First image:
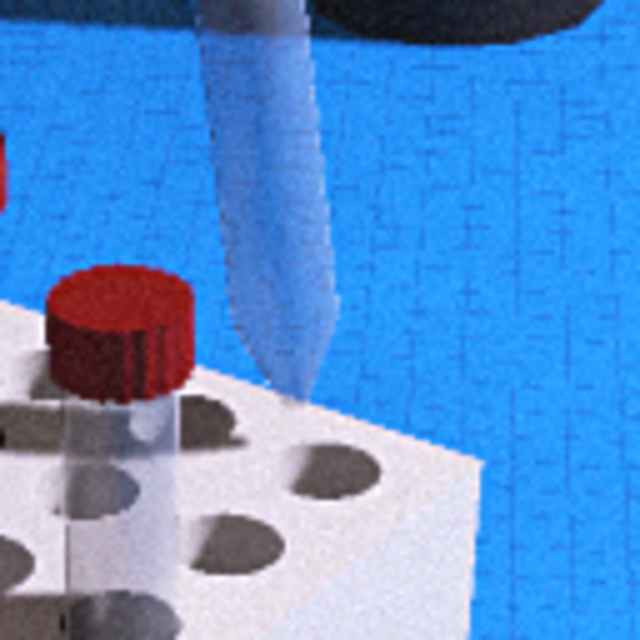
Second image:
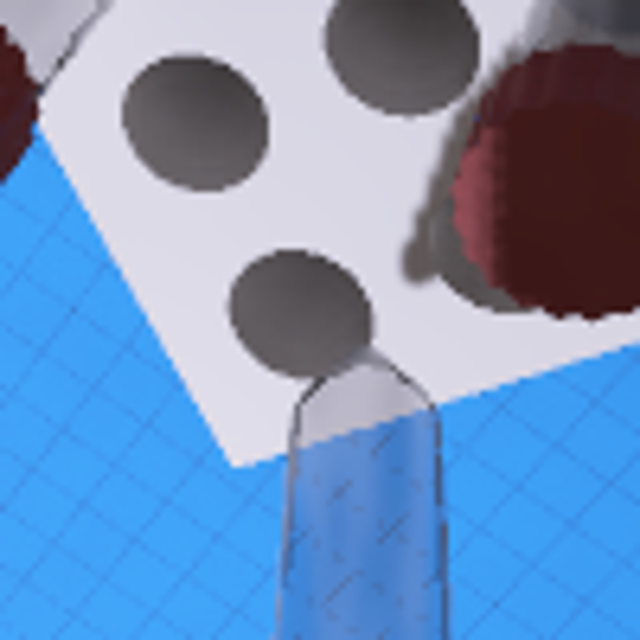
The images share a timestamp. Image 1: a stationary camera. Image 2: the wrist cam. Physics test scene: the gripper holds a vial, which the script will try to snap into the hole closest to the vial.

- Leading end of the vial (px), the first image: (294, 402)
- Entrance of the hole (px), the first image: (323, 470)
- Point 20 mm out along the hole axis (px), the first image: (329, 344)
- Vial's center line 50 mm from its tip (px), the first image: (255, 58)
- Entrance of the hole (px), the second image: (300, 315)
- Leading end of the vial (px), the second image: (366, 360)
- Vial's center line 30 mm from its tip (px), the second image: (363, 548)
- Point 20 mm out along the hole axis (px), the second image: (253, 430)
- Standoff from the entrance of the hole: 6.6 mm
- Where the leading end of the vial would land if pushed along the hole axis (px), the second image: (378, 324)
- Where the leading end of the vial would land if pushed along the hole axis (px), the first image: (293, 443)
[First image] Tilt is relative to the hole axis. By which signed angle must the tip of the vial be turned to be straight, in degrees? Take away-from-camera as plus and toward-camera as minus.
+8°
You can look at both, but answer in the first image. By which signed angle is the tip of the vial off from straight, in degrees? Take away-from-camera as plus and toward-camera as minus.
-8°
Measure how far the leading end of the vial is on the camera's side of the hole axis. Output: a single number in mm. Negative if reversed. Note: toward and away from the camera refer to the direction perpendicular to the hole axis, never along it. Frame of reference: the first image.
-6.9
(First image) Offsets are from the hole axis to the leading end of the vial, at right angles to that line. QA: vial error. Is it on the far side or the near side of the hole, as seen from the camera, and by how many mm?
Far side, 6.9 mm
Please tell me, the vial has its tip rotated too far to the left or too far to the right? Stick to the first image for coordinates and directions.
Too far to the right.
